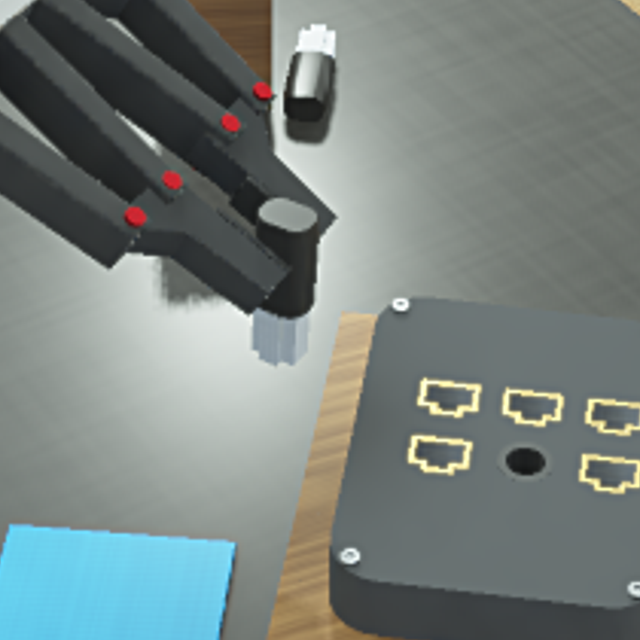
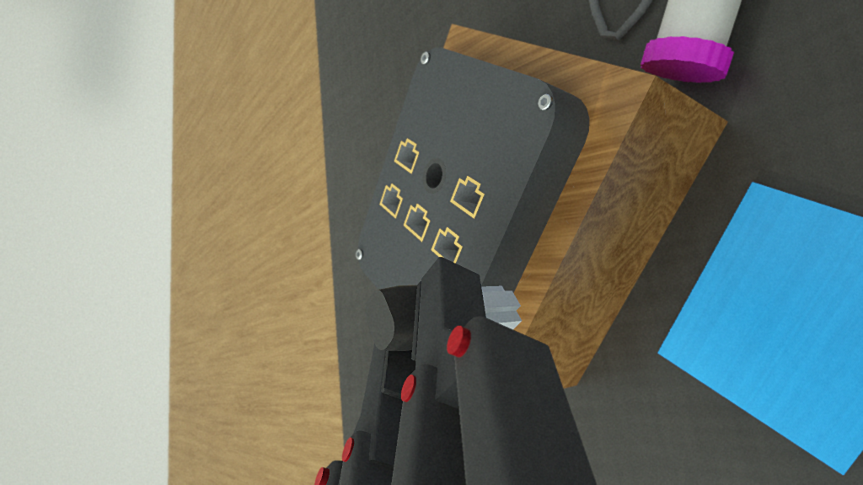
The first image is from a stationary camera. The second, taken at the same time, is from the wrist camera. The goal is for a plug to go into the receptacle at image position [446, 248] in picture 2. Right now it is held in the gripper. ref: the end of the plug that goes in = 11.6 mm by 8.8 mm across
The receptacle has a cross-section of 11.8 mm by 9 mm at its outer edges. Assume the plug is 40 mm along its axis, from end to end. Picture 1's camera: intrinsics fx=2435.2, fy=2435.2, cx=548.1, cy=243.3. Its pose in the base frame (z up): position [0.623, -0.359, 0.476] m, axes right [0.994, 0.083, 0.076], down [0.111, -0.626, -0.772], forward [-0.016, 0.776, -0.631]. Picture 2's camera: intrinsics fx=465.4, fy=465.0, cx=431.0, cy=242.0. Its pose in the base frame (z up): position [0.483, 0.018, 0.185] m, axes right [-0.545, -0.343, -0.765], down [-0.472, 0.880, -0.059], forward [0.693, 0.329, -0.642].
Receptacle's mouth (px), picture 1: x=449, y=395
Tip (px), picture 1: x=278, y=351
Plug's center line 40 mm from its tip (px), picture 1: x=287, y=216
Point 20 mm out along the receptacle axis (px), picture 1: x=453, y=333
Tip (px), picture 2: x=505, y=309
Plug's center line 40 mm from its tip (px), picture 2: x=380, y=319
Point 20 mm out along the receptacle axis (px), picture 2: x=400, y=245
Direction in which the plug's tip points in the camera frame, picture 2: [0.80, 0.03, 0.60]
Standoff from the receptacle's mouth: 10.5 mm
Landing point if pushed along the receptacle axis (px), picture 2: x=529, y=308
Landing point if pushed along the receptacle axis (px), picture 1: x=278, y=383

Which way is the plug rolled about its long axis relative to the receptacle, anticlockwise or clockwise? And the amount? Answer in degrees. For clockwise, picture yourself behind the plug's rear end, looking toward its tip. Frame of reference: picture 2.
Clockwise, 20°

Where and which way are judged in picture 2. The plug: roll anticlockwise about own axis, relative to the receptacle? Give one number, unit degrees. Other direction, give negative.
-20

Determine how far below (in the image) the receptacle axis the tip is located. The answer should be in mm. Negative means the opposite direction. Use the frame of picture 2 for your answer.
18.7

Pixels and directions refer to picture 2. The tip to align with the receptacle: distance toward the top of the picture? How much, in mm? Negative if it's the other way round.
18.7

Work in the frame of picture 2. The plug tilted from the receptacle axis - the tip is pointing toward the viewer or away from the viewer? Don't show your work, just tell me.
Toward

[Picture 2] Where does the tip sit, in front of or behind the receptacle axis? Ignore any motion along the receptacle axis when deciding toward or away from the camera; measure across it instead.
In front

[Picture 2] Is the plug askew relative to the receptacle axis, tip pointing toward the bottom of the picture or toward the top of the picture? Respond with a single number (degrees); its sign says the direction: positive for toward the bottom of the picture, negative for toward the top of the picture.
-1
